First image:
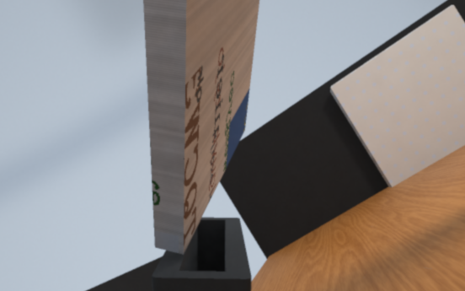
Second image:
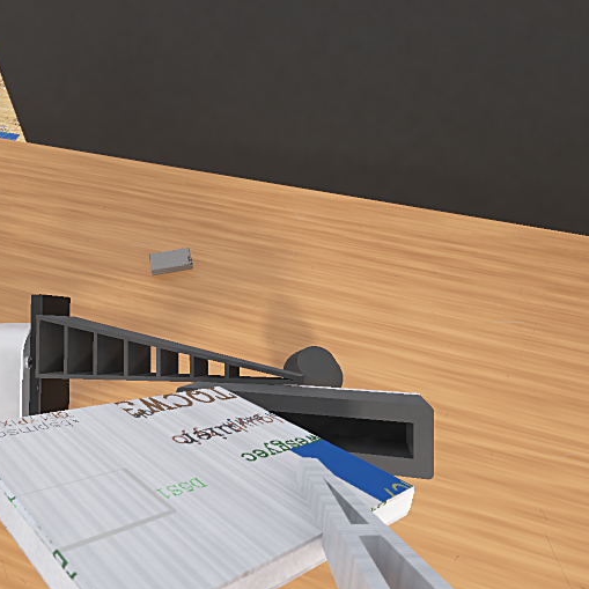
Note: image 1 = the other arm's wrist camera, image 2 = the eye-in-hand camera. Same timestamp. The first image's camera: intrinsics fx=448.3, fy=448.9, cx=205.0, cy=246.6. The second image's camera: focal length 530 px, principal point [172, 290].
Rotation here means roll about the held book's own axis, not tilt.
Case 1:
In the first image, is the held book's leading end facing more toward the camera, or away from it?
away
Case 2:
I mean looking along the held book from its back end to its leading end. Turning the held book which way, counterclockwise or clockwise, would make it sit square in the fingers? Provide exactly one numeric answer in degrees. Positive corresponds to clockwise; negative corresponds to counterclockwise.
-13.0
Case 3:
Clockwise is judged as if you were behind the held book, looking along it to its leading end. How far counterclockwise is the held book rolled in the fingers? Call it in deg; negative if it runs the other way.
-13.0
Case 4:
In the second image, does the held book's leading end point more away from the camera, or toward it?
away
